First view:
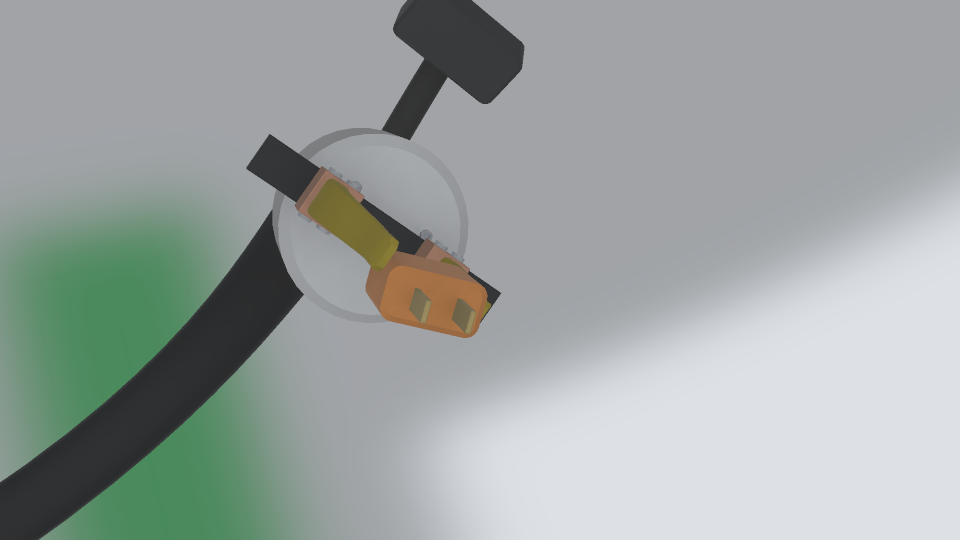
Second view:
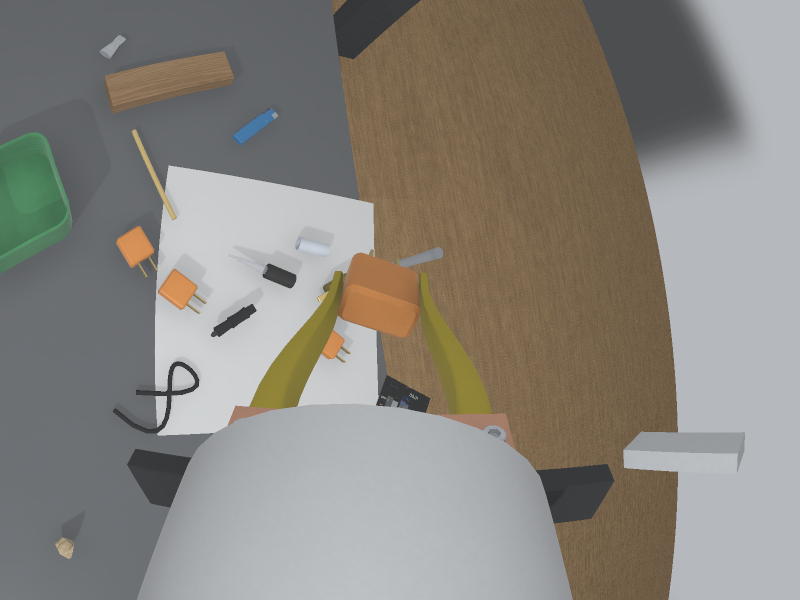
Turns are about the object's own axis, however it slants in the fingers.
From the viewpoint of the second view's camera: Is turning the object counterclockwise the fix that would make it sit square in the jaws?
Yes
